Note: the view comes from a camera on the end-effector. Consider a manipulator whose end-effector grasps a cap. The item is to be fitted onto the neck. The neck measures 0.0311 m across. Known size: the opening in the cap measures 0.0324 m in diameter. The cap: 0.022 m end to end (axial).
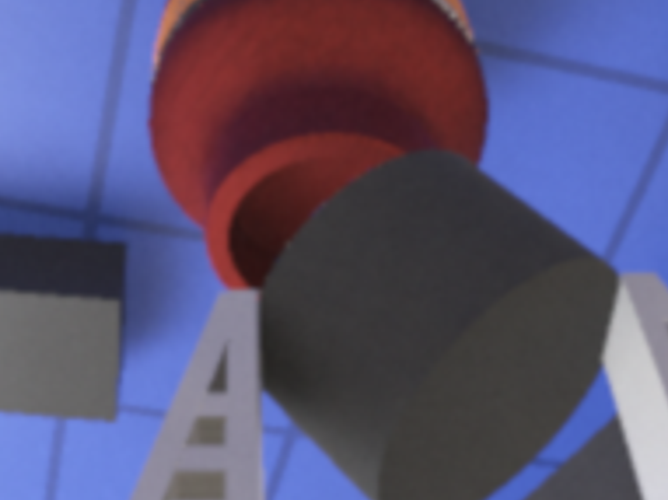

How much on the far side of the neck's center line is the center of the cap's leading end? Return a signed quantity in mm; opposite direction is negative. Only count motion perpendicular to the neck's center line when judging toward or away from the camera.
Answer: -3
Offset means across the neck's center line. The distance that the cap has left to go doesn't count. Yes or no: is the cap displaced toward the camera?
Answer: Yes
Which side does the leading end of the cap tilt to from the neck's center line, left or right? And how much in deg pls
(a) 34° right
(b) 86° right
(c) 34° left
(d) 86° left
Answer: c
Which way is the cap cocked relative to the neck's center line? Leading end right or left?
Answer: Left
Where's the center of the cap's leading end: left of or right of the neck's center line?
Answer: Right
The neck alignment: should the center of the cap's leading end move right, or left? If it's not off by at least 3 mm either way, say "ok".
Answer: Left
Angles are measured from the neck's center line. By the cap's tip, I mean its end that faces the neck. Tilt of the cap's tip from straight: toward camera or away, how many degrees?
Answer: Toward, 7°
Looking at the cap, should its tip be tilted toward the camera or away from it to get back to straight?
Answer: away
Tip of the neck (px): (329, 240)
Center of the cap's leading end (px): (374, 283)
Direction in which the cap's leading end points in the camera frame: [-0.59, -0.49, 0.64]
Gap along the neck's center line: 13 mm
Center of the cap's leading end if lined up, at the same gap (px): (334, 308)
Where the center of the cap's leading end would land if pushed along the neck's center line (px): (365, 215)
